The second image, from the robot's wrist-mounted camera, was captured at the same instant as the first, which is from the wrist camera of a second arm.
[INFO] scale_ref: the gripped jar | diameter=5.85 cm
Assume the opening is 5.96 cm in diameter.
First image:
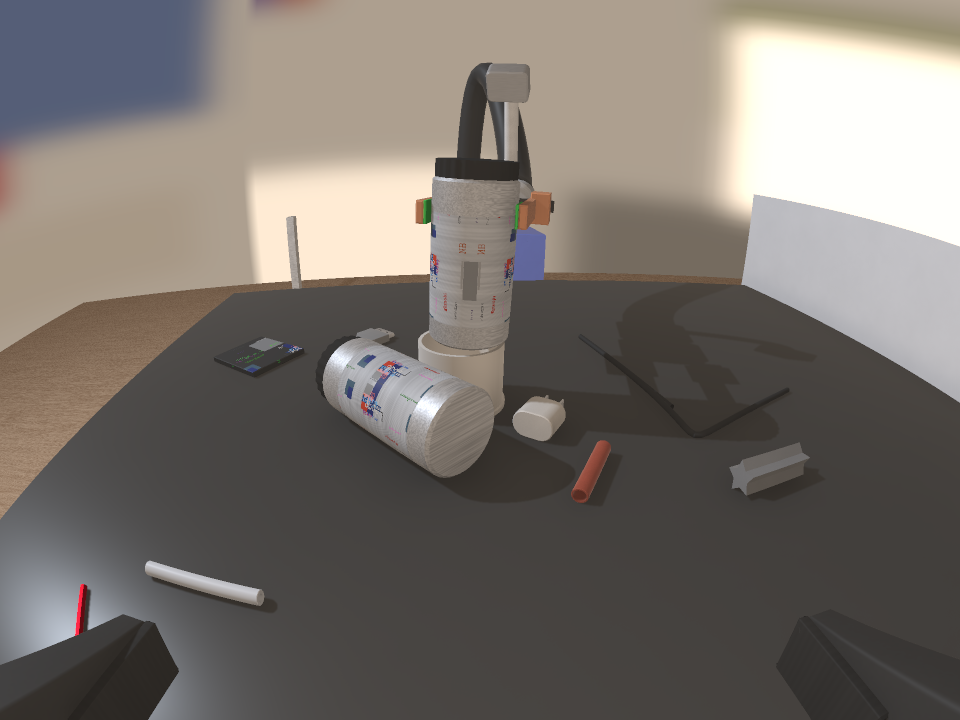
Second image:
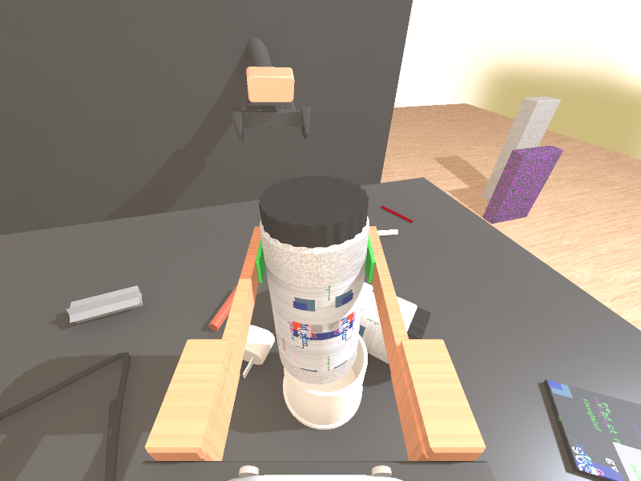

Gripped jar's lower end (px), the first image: (468,334)
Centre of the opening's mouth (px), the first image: (461,339)
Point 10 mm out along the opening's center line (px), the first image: (461,327)
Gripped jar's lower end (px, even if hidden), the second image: (318,347)
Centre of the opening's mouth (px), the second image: (325,352)
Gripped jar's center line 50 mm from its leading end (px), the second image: (316,301)
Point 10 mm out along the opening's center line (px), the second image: (325,344)
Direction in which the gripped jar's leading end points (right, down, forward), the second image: [0.02, 0.82, 0.57]
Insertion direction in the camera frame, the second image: [-0.03, 0.80, 0.60]
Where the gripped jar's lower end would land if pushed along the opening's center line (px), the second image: (317,351)
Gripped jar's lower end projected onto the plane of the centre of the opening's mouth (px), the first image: (468,340)
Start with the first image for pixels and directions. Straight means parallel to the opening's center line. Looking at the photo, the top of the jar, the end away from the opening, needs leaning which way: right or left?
left
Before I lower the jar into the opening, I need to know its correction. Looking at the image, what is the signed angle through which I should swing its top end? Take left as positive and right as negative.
2°
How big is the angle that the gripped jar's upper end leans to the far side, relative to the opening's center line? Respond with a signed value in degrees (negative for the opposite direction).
-3
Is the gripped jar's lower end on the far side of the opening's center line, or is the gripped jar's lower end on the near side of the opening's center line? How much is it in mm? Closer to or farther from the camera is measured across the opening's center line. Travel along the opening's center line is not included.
Near side, 1.6 mm
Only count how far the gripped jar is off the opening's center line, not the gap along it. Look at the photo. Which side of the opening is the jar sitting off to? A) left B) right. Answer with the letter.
B
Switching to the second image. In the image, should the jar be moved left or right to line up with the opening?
Right
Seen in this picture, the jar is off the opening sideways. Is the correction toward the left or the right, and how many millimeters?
Toward the right, 5.7 mm
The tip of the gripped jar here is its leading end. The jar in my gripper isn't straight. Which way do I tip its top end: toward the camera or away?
Toward the camera.
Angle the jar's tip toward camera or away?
away
